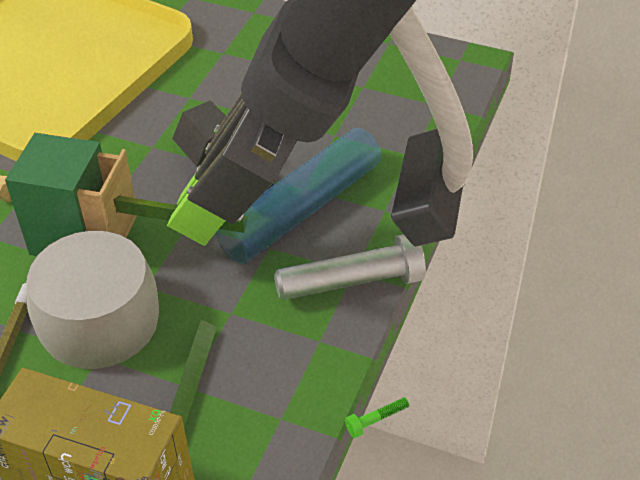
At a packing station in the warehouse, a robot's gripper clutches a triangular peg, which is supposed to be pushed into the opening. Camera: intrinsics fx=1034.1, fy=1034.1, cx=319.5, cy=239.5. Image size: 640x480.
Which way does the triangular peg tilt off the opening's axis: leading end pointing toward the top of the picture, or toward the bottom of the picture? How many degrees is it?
0°
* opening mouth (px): [117, 202]
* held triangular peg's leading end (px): [117, 202]
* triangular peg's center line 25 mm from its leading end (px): [159, 209]
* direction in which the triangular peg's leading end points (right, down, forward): [-0.97, -0.16, 0.16]
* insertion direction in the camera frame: [-0.97, -0.16, 0.16]
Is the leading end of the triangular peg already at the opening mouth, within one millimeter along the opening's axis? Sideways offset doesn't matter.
yes
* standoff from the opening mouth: 0.2 mm
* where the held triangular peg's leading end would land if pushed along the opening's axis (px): [117, 202]
